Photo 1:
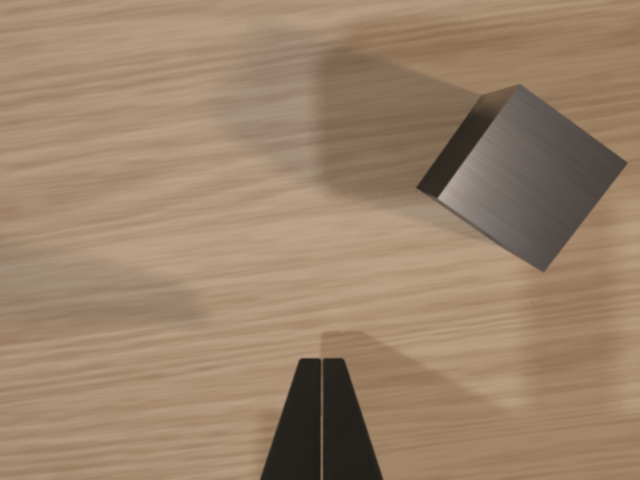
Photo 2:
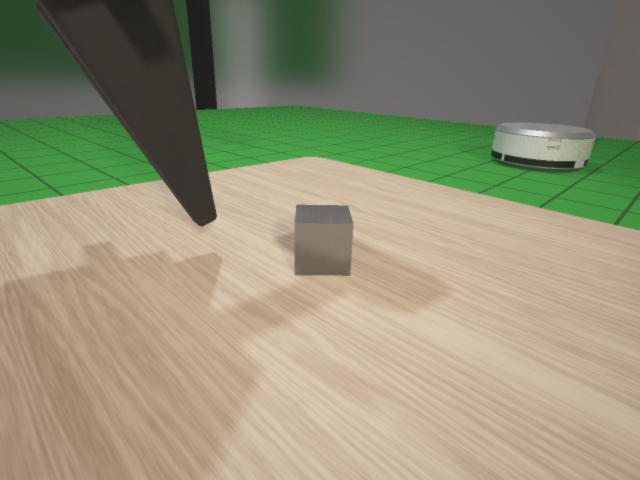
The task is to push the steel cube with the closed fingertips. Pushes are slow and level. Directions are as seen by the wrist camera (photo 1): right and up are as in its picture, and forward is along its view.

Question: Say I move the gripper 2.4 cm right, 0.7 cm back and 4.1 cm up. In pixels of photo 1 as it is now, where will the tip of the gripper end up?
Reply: (452, 157)

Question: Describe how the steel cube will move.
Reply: It slides, and turns clockwise by about 35° (seen from above).

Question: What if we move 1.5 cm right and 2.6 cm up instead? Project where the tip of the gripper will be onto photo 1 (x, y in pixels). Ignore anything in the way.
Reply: (397, 240)
